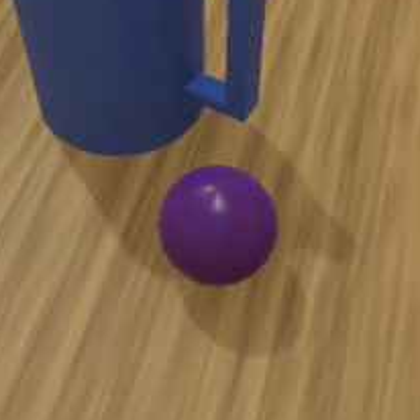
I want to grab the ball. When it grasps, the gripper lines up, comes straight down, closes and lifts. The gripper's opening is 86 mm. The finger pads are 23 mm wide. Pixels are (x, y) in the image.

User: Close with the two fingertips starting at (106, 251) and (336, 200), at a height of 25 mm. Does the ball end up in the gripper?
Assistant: Yes
